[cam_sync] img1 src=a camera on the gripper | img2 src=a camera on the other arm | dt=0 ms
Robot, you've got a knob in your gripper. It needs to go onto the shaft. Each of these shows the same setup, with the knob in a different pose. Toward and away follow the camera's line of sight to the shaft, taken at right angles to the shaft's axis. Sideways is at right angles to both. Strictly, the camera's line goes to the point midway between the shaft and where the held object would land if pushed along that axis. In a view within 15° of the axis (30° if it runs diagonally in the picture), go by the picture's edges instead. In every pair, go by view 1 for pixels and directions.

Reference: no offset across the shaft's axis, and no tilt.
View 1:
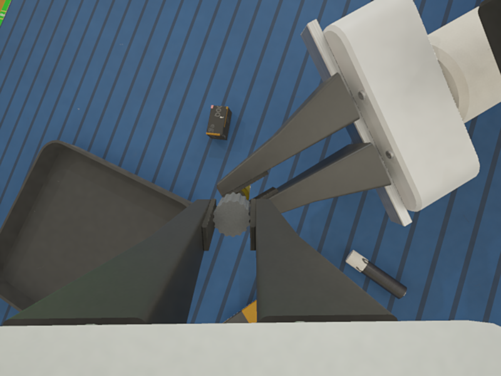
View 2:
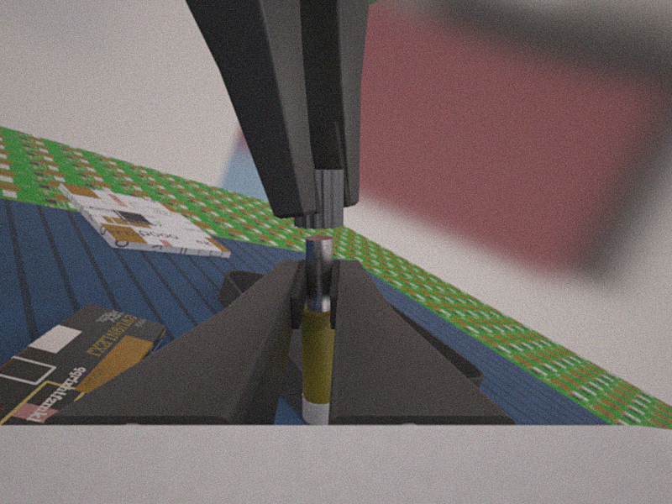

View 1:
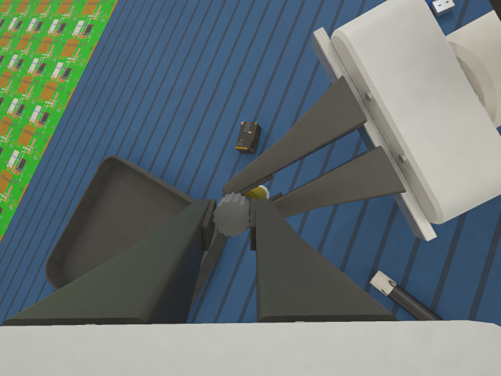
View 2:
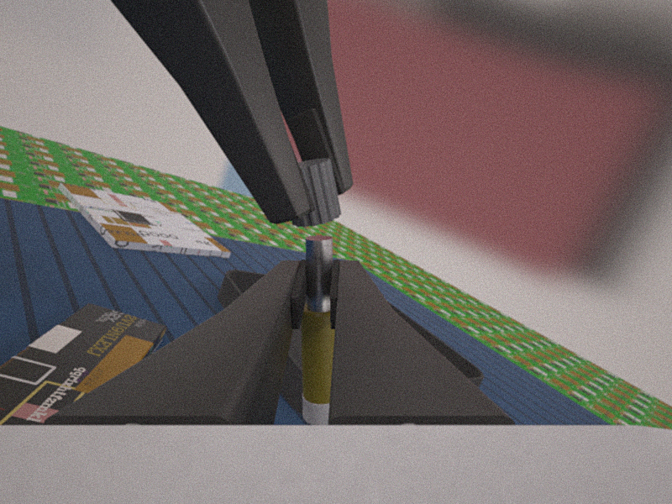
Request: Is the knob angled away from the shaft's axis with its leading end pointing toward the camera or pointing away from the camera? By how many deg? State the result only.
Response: Away, 7.9°
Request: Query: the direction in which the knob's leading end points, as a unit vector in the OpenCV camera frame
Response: [-0.02, -0.18, 0.98]
